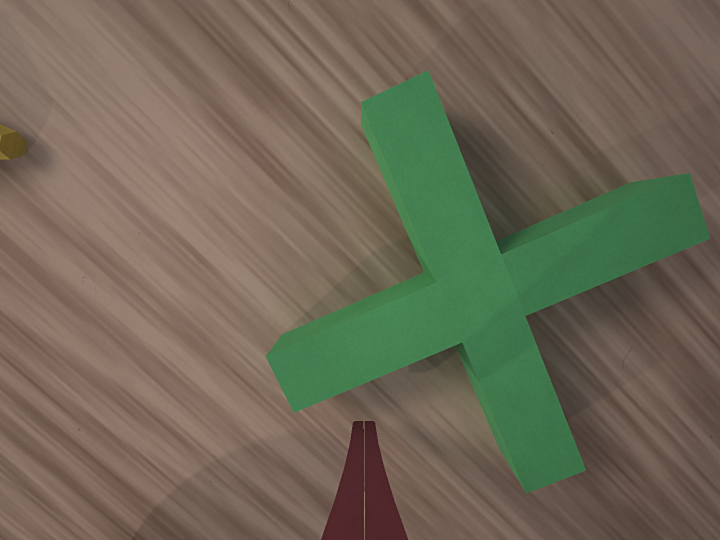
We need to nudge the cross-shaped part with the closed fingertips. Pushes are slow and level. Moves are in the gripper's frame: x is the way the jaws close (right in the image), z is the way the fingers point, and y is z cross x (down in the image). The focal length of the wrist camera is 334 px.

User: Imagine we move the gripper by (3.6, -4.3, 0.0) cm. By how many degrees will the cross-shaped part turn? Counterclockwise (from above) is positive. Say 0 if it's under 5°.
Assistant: 0

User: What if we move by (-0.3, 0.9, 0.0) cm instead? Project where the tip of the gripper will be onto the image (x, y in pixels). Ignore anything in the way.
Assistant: (355, 450)

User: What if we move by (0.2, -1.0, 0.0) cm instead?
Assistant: (370, 400)

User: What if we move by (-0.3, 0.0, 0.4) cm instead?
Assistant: (355, 420)
